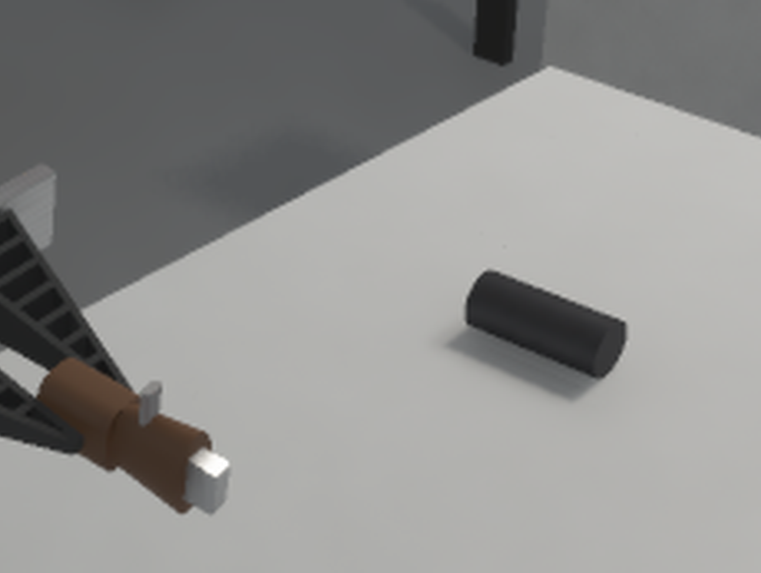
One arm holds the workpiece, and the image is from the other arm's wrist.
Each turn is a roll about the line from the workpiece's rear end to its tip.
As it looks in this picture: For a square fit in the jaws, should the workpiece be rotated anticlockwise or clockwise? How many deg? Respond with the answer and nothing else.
0°
